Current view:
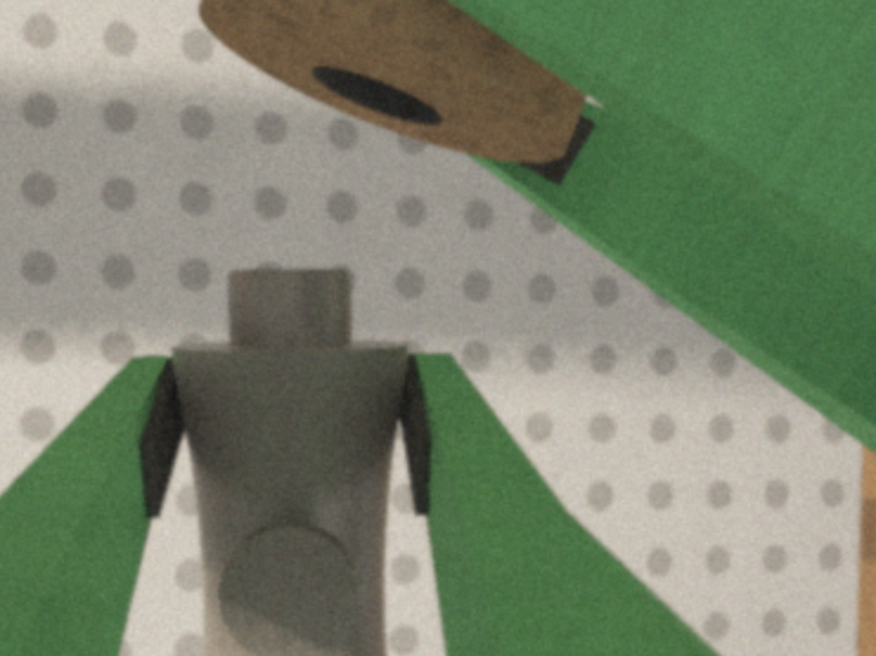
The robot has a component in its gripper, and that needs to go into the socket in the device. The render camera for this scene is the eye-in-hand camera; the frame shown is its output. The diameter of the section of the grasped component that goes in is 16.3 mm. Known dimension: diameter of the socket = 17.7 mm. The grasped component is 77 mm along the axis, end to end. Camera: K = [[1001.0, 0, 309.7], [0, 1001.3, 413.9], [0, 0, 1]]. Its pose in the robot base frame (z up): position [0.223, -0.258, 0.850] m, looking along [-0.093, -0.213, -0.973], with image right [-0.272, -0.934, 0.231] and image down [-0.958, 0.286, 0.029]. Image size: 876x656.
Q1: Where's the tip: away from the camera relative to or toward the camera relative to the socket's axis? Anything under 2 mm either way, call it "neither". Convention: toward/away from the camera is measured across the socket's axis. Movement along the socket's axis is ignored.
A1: toward
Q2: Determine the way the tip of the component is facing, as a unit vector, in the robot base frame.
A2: [0.97, -0.25, 0.08]
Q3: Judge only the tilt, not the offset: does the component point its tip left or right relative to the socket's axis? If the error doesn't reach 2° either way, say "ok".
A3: left
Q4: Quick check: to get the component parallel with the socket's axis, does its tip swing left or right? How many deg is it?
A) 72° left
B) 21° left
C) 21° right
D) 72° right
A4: C
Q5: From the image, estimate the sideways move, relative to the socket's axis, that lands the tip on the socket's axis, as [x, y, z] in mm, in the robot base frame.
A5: [-1.6, -2.9, -2.6]
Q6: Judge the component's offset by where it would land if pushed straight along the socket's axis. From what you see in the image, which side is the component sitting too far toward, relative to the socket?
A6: The left
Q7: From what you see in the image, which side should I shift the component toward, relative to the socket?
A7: The right
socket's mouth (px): [377, 97]
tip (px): [289, 270]
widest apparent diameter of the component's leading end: 118 px
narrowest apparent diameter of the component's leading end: 3 px
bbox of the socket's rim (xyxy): [314, 68, 440, 124]
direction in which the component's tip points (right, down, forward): [-0.01, -0.99, -0.12]
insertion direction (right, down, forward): [0.35, -0.93, -0.10]
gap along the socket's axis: 0.0252 m
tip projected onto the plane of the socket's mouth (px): [358, 84]
